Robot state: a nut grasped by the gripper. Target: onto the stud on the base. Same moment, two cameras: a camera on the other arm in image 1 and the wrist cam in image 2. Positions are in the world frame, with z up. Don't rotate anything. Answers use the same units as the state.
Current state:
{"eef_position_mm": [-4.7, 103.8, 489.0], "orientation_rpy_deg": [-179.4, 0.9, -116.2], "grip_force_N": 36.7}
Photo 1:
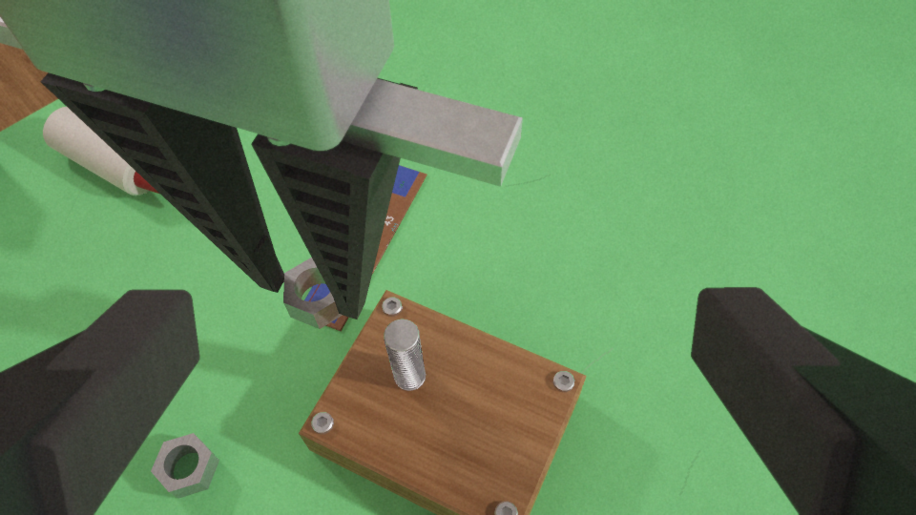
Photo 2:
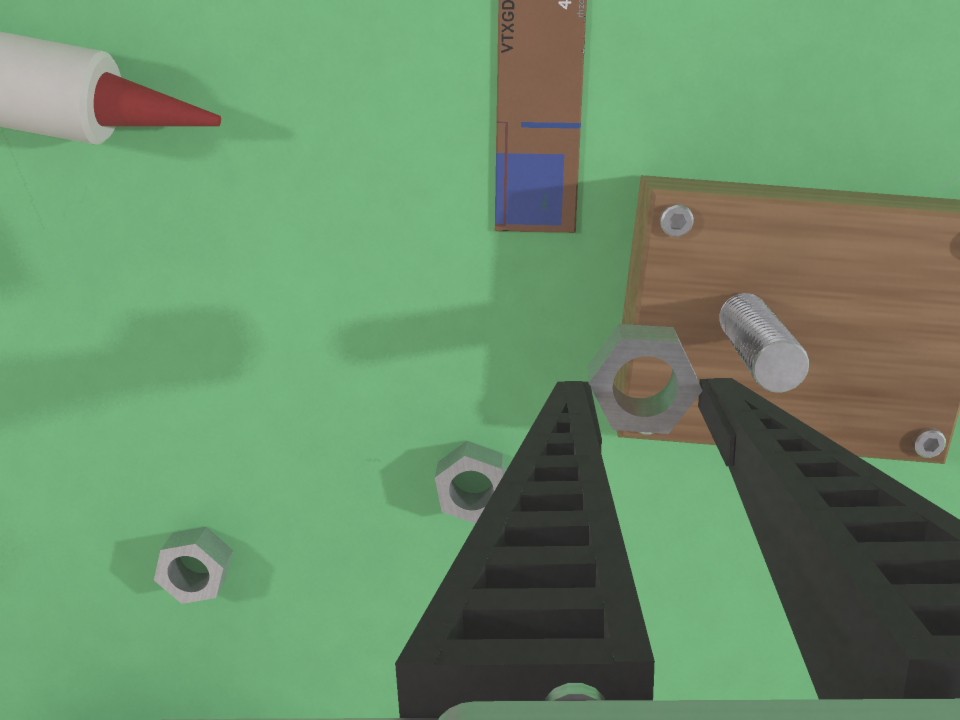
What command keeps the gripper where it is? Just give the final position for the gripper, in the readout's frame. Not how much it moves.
[-4.7, 103.8, 489.0]
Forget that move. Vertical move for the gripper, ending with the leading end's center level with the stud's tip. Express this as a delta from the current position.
[0.0, 0.0, -2.6]
